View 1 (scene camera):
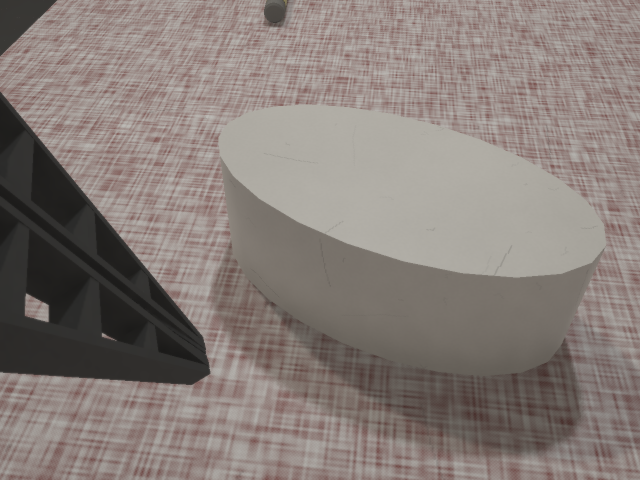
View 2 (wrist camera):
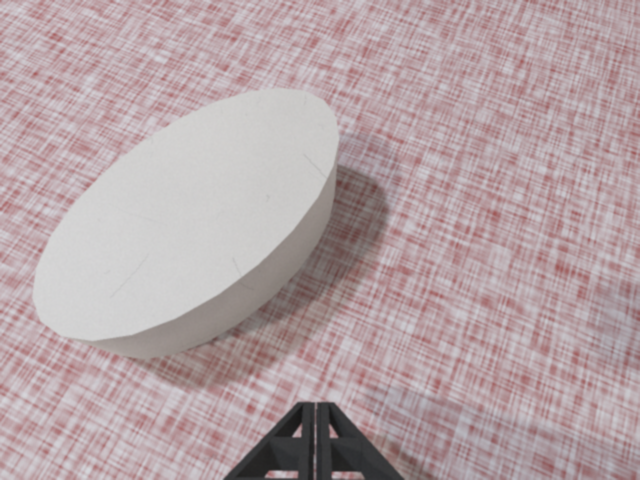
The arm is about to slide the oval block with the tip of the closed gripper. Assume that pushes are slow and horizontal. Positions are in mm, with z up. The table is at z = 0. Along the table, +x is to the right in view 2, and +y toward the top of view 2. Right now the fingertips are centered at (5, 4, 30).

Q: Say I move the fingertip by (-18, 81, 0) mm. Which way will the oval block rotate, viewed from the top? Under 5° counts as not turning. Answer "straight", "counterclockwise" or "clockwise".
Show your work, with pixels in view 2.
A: The push goes from (315, 410) to (263, 151).
In view 2, it goes mostly up.
The center of mass is at (211, 225). Projected to the push's height, it's at (203, 210).
The push's line passes right of the center of mass.
Pushing up, right of the center of mass, turns it counterclockwise.
Answer: counterclockwise

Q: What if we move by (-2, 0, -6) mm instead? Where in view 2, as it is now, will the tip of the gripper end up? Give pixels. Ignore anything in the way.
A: (309, 410)

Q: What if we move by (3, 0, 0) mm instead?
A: (328, 410)

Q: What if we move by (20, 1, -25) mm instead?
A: (378, 408)

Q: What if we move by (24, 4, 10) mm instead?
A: (413, 391)

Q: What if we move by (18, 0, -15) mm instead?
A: (375, 411)

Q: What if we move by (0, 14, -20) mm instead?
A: (315, 365)

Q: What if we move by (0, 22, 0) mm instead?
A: (316, 328)

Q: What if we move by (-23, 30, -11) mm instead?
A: (241, 309)
